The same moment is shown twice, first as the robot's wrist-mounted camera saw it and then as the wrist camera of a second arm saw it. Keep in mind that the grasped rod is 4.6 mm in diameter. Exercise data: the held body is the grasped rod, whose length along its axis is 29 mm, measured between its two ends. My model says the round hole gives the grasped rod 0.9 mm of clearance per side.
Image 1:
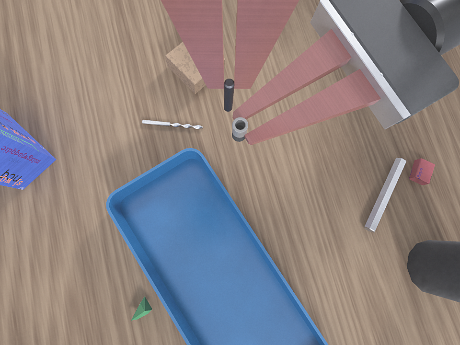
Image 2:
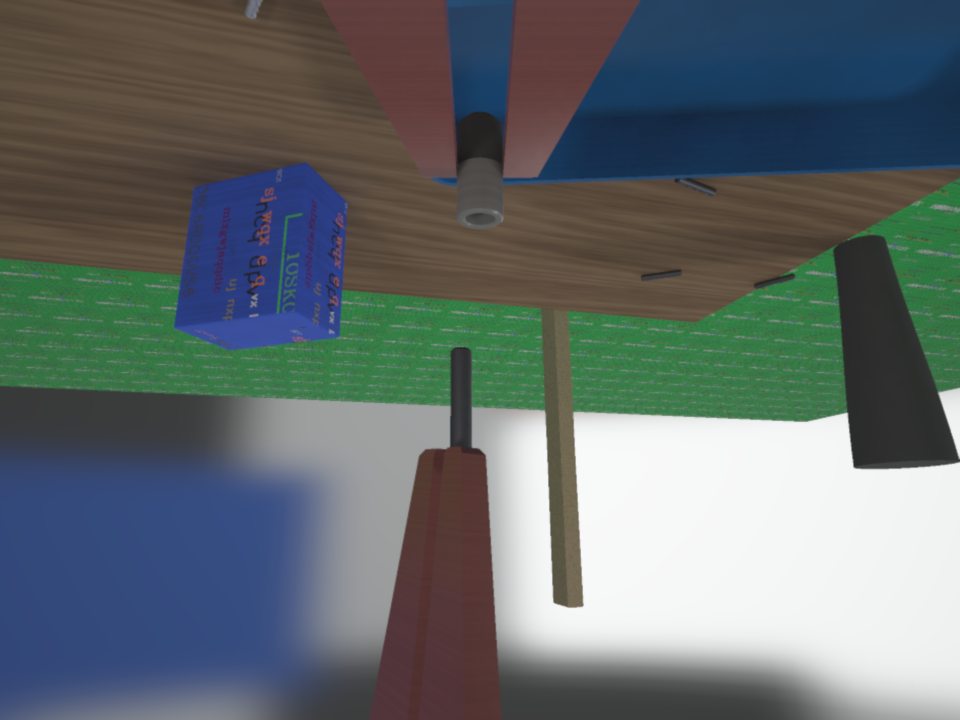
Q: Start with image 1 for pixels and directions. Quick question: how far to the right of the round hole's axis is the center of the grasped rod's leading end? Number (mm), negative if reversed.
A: -8
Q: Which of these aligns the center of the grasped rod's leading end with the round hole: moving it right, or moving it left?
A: right
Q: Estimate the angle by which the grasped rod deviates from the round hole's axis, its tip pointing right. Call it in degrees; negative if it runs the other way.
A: -1
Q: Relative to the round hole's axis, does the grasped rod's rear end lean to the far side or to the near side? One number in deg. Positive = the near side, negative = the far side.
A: -1
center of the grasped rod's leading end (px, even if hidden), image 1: (228, 108)
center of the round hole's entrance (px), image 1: (240, 124)
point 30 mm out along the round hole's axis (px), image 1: (242, 106)
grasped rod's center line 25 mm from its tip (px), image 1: (229, 86)
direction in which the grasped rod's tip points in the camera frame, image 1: [-0.03, 0.16, 0.99]
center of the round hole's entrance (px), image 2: (480, 220)
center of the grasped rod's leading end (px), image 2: (461, 348)
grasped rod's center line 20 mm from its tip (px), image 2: (460, 439)
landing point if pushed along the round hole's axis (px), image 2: (461, 232)
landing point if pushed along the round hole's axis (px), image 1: (228, 124)
